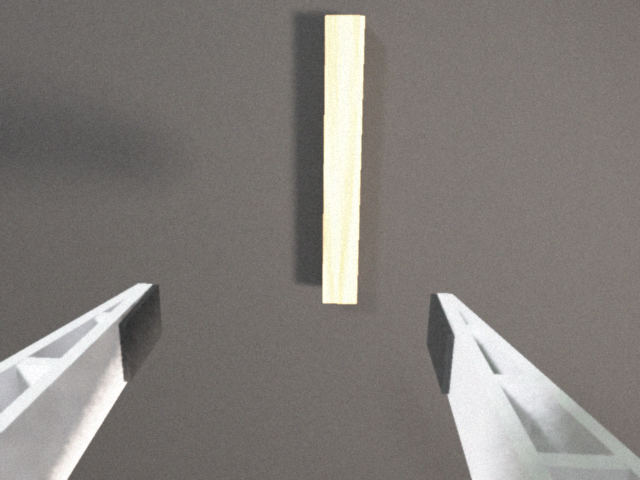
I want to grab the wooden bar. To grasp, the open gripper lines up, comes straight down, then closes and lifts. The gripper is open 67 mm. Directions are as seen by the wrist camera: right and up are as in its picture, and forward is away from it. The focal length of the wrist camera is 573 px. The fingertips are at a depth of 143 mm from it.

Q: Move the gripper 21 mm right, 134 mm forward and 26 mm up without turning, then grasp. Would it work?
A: Yes

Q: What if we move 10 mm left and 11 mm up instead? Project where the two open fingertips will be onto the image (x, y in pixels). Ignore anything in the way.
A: (119, 266) and (386, 275)

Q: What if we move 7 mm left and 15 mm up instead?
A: (134, 249) and (401, 258)

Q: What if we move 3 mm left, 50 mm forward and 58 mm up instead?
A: (193, 120) and (391, 124)
